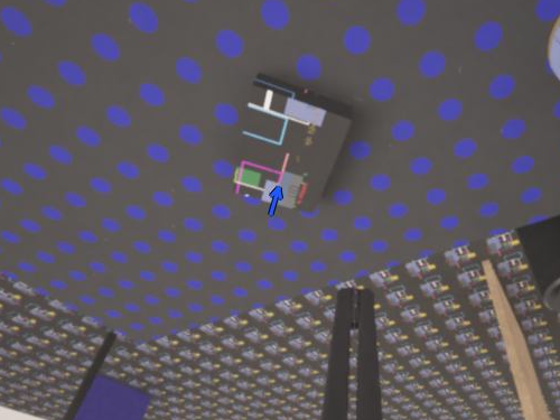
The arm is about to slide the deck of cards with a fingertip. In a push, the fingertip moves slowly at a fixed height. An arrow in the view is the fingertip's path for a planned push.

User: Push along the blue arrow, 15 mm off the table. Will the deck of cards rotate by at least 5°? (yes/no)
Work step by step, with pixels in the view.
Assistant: The push goes from (270, 214) to (278, 188).
In the view, it goes mostly up.
The center of mass is at (289, 151). Projected to the push's height, it's at (288, 155).
The push's line passes through the center of mass.
Pushing up, through the center of mass, slides it with almost no turn.
Answer: no
